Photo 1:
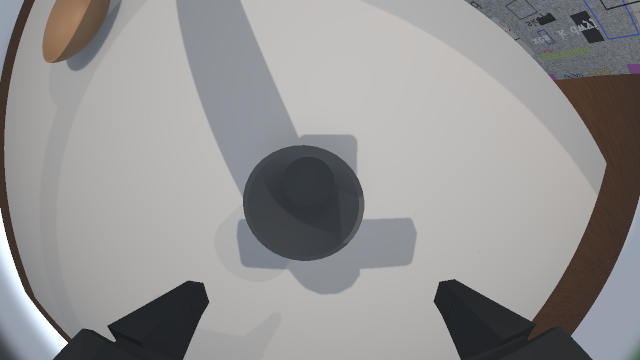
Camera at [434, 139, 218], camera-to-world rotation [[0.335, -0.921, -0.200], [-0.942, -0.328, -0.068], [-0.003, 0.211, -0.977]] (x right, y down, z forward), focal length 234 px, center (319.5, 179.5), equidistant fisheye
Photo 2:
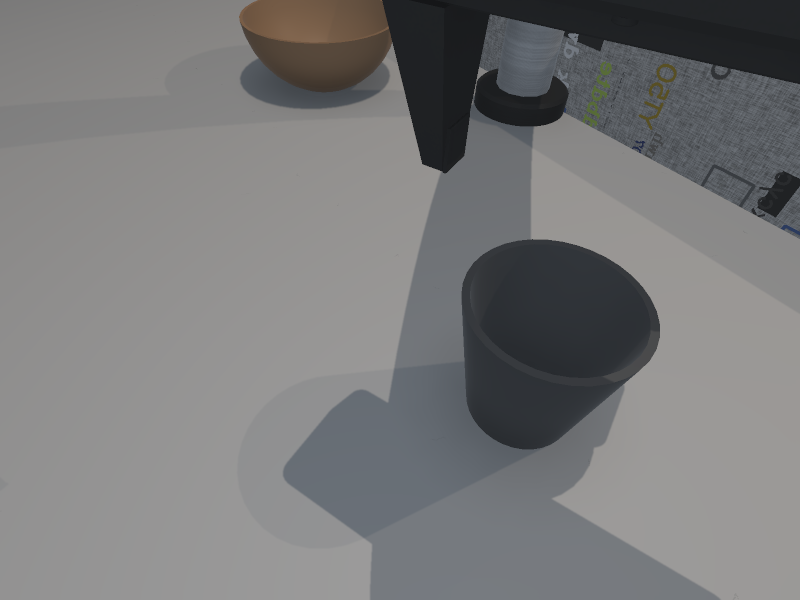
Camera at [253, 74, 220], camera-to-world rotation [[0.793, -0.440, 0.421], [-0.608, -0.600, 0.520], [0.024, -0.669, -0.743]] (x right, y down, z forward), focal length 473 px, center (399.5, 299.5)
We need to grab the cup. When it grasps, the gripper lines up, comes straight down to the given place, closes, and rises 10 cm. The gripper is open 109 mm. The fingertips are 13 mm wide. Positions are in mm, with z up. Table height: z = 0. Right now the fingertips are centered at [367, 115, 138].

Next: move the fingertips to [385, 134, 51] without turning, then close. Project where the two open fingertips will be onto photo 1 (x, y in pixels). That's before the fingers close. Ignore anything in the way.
[235, 195] and [376, 195]

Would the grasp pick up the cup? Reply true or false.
true

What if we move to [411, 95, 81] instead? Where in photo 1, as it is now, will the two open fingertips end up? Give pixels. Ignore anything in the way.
[287, 191] and [451, 189]

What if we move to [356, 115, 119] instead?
[218, 285] and [412, 286]

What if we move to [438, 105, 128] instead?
[268, 152] and [502, 156]

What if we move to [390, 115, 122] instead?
[224, 240] and [444, 237]

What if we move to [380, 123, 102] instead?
[221, 234] and [410, 234]

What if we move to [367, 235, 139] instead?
[62, 202] and [179, 213]
